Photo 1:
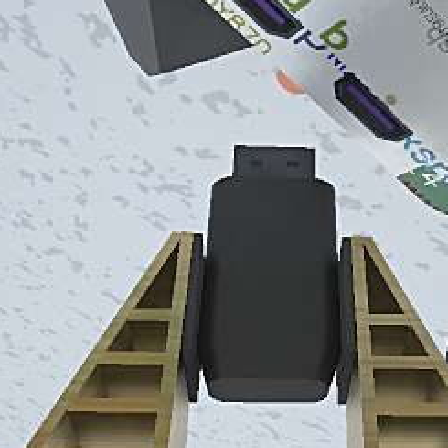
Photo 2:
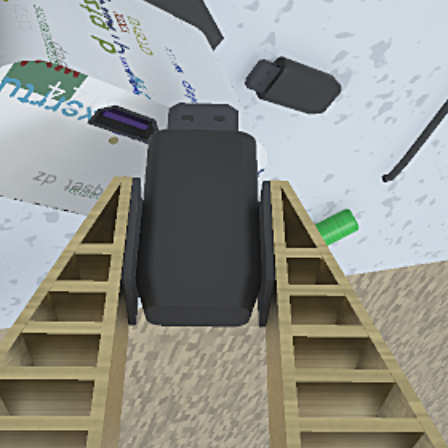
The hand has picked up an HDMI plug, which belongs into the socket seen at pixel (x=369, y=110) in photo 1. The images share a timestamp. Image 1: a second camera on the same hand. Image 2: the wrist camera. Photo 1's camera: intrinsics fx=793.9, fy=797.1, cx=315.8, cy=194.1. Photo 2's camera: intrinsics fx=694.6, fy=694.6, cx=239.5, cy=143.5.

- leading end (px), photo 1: (274, 154)
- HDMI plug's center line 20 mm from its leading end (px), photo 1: (272, 245)
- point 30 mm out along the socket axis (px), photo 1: (313, 246)
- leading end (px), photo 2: (203, 110)
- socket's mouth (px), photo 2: (127, 123)
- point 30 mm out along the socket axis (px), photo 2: (166, 232)
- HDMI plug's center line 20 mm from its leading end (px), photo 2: (201, 189)
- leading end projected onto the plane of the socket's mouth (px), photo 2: (190, 82)
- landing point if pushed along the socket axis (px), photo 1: (291, 120)
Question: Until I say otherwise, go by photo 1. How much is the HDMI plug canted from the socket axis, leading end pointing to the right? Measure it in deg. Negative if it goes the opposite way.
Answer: -18
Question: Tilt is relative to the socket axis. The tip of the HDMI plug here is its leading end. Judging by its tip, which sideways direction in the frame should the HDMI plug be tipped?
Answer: Right
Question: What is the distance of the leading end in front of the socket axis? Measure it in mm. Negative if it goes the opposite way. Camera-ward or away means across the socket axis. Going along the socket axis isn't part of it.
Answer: -10.9
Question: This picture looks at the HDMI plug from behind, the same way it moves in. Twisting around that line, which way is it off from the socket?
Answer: Counterclockwise.
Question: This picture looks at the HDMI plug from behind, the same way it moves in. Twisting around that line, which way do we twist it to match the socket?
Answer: Clockwise.
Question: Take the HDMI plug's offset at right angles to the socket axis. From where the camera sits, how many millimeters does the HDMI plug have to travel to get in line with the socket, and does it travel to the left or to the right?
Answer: 11.9 mm, to the right
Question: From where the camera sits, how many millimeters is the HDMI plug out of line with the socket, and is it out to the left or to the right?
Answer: 11.9 mm, to the left
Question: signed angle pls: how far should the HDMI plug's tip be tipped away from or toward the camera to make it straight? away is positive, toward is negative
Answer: -7°
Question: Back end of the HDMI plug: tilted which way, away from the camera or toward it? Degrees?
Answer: Toward the camera, 7°
